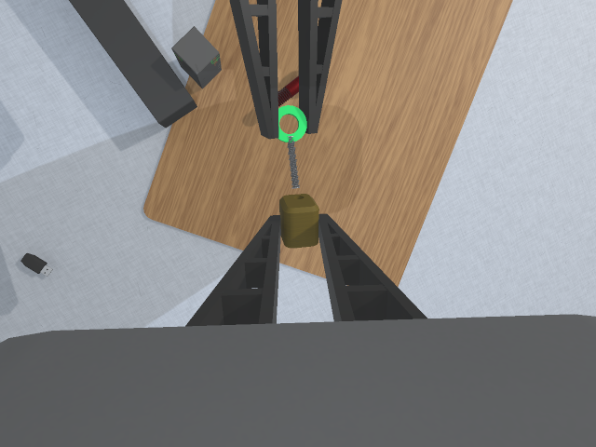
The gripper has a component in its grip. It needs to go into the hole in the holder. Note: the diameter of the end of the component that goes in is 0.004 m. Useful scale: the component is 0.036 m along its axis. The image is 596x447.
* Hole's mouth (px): [298, 197]
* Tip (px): [295, 188]
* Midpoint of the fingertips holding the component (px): [289, 134]
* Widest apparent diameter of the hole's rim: 10 px
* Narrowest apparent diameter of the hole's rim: 4 px
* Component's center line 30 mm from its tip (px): [288, 120]
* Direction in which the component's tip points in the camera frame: [0.11, 0.98, 0.15]
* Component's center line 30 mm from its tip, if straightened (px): [295, 120]
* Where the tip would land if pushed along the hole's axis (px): [295, 195]
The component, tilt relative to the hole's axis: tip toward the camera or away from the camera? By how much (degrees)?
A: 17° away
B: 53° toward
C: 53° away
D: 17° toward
D
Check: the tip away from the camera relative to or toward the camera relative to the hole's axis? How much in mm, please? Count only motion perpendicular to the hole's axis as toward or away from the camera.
Away, 3 mm
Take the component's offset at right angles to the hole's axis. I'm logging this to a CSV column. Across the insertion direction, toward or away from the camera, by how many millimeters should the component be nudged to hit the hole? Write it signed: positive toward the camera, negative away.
3
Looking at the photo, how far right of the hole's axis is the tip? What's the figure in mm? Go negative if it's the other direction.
-1
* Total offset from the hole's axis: 3 mm
